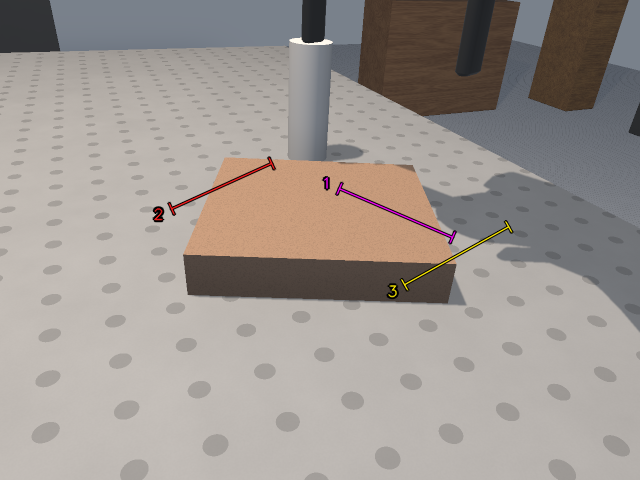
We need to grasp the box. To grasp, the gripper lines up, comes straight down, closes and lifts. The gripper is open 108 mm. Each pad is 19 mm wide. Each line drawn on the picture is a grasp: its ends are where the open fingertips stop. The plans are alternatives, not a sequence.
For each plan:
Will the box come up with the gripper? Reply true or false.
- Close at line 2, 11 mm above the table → false
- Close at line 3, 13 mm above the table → false
